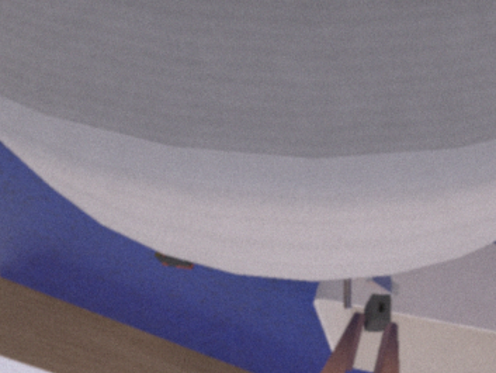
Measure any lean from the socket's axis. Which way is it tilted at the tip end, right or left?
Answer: right
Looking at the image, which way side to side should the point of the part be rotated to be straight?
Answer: Left
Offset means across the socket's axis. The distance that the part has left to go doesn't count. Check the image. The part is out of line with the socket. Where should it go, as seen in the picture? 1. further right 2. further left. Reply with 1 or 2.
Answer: 2
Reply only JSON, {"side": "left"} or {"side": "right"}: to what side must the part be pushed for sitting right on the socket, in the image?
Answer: {"side": "left"}
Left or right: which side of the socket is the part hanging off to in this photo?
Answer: right
